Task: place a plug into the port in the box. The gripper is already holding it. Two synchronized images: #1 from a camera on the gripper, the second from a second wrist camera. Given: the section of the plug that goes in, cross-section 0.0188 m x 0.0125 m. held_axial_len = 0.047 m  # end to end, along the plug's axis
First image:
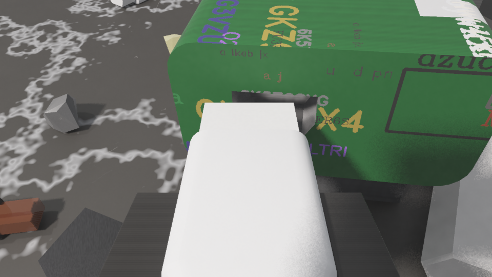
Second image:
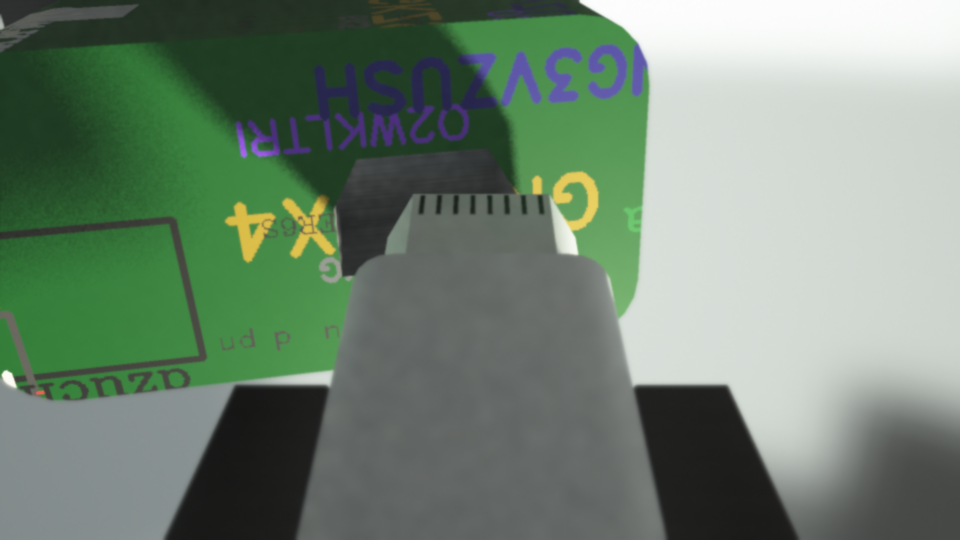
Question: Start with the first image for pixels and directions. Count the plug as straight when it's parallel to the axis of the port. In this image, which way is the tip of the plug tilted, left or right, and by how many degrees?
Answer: Left, 8 degrees
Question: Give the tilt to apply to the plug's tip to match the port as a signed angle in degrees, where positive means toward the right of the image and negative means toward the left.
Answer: +8°
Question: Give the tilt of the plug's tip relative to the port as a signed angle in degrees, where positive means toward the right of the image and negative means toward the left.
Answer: -8°
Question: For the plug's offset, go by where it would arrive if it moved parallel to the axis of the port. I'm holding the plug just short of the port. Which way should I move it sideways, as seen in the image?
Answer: Right.
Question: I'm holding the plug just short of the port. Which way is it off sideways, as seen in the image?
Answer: Left.
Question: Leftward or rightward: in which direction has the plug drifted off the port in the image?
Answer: Leftward
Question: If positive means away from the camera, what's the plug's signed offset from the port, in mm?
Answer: -1 mm
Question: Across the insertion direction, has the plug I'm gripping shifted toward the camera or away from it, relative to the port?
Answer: It has shifted toward the camera.
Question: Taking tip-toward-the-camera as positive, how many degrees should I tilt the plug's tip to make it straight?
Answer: 10 degrees
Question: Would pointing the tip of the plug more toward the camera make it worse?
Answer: No
